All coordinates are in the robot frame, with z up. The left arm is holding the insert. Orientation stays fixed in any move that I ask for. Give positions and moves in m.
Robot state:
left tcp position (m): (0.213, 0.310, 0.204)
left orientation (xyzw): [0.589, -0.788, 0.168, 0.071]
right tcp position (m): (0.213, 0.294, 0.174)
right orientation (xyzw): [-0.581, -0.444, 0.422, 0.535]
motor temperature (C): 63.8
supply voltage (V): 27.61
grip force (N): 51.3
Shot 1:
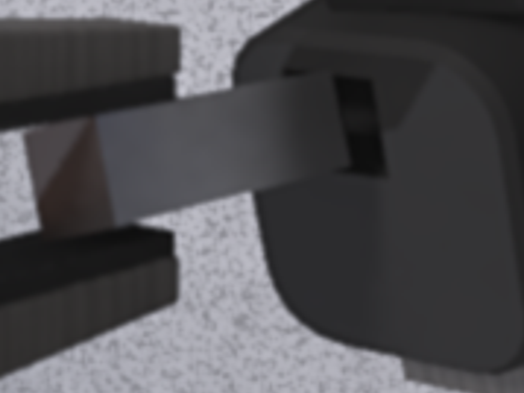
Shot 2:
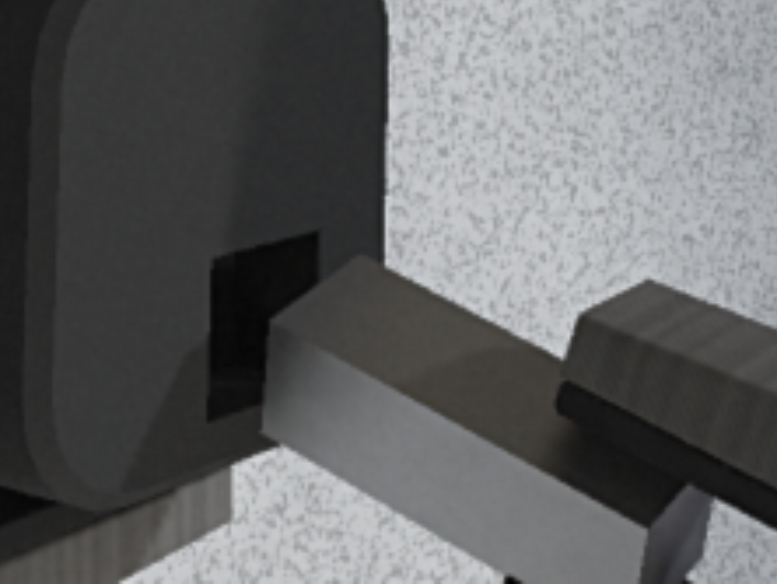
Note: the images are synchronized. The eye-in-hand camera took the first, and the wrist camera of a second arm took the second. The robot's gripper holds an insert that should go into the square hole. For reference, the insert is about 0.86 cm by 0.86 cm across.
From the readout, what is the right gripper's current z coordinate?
0.174
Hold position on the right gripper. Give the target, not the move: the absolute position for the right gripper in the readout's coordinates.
(0.213, 0.294, 0.174)
